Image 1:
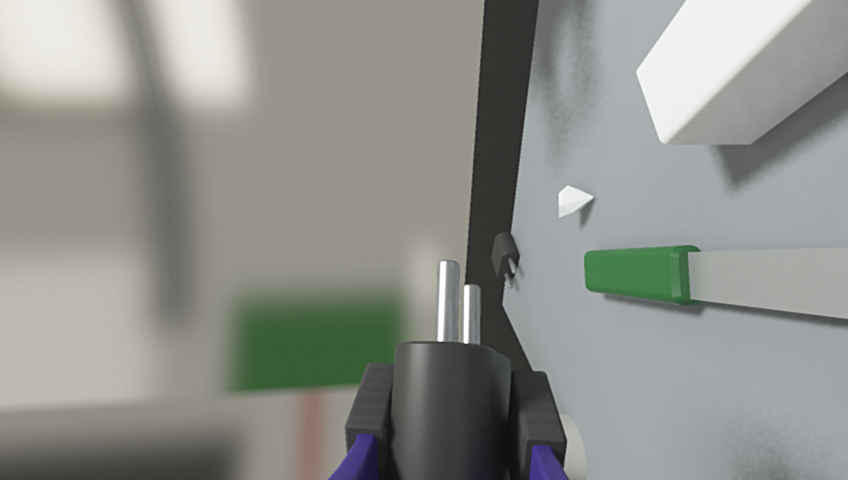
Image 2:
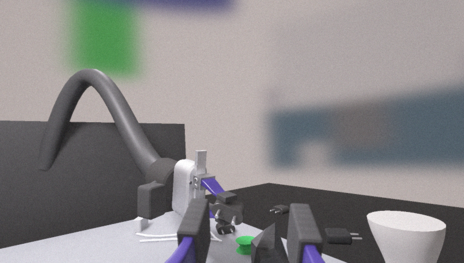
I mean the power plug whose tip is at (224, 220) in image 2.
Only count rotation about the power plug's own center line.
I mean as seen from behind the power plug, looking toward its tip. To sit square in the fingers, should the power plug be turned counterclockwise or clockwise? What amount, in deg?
clockwise, 15 deg

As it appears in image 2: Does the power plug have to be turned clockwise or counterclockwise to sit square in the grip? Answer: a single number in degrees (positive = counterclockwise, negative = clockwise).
15

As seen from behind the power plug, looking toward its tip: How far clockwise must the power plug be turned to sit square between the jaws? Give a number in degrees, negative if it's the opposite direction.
15

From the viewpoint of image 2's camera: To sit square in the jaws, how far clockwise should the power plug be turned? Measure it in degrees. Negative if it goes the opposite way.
-15
